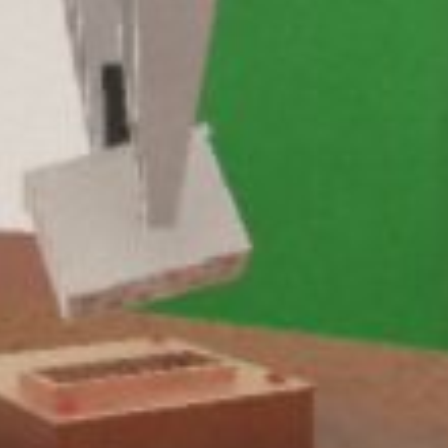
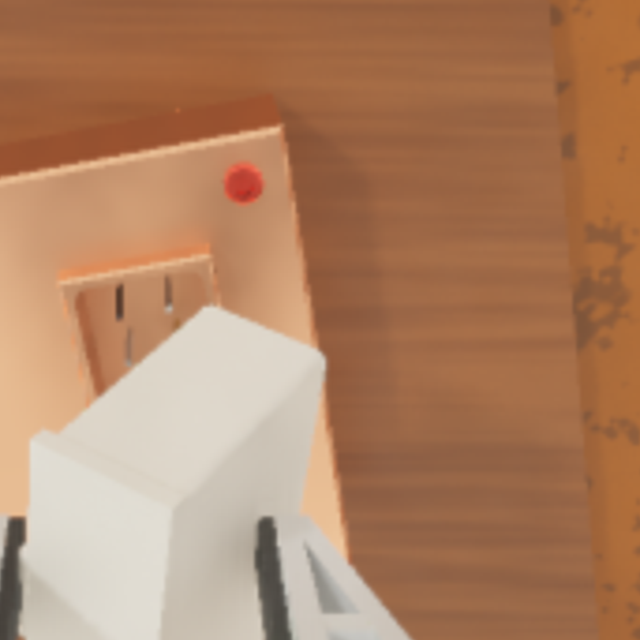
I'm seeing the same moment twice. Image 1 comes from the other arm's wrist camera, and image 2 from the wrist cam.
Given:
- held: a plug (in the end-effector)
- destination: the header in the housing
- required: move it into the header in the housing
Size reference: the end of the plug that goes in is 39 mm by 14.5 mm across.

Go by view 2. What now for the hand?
Tilt the plug's tail end 34° to the right and 7° toward the viewer, pivoting on its leading end. Twist it 19° anticlockwise, as seen from its tail end. Shift the plug 8.5 mm to the left and 3.2 mm away from the viewer. Then push it straight in.
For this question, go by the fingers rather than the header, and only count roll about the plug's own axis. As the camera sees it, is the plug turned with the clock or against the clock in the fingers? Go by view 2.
with
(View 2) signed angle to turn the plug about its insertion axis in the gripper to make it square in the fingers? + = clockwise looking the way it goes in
-4°
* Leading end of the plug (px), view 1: (158, 287)
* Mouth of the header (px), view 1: (128, 366)
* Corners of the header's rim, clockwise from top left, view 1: (27, 369), (190, 350), (227, 362), (58, 384)
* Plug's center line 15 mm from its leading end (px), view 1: (134, 223)
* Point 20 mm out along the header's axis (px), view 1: (127, 272)
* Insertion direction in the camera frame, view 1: [0.01, 0.99, 0.13]
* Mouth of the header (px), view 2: (167, 430)
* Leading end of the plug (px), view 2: (245, 471)
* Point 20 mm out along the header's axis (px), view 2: (170, 513)
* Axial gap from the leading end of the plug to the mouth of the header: 17.8 mm
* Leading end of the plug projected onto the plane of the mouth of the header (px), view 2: (236, 401)
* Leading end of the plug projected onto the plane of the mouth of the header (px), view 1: (158, 372)
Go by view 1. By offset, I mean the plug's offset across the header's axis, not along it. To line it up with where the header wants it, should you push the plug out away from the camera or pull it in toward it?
Push out
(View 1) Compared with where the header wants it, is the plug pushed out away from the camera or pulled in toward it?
Pulled in
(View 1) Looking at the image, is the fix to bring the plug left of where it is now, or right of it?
The fix is to bring it left.
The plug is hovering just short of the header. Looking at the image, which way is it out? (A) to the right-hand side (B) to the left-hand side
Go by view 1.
A
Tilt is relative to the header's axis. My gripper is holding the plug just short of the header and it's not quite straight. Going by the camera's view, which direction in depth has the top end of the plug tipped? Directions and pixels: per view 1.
Away from the camera
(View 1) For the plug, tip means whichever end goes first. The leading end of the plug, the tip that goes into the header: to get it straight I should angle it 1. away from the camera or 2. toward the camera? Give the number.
1
